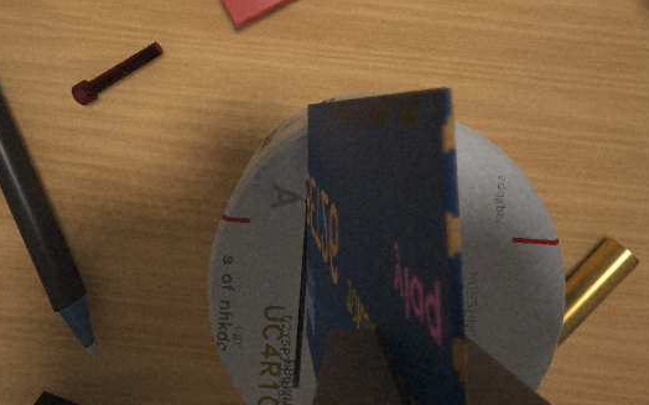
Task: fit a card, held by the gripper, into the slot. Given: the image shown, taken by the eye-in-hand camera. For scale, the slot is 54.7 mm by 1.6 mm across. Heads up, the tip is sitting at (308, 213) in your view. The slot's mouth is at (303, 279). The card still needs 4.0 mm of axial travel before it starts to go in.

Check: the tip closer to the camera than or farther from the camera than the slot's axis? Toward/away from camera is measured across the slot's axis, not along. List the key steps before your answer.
Tip at (308, 213), slot at (303, 279)
Gap along the axis ≈ 4.0 mm
Pushed straight in, it lands at (308, 207)
Its miss has a component of 71.8 px closer to the camera
Scale that way ≈ 3.93 px/mm
Offset = 71.8 / 3.93 = 18.3 mm
Answer: closer
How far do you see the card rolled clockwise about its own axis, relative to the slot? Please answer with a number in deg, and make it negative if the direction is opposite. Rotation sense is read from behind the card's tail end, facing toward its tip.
-3
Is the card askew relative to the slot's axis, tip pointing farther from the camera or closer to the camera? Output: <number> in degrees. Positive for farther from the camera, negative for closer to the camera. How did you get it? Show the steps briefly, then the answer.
Tip at (308, 213)
50 mm back along its center line: (348, 295)
If it were straight, that would be at (309, 351)
The difference has a component of 52.6 px closer to the camera
At about 7.41 px/mm, that's 52.6 / 7.41 = 7.1 mm
Its tail end leans asin(7.1 / 50) = 8° that way, so its tip points farther from the camera
Answer: 8
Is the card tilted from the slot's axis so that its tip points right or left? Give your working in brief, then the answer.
Tip at (308, 213)
50 mm back along its center line: (348, 295)
If it were straight, that would be at (309, 351)
The difference has a component of 39.0 px right
At about 7.23 px/mm, that's 39.0 / 7.23 = 5.4 mm
Its tail end leans asin(5.4 / 50) = 6° that way, so its tip points left
Answer: left
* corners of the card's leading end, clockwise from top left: (307, 109), (311, 109), (309, 326), (306, 326)
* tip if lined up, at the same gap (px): (303, 288)
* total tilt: 10°
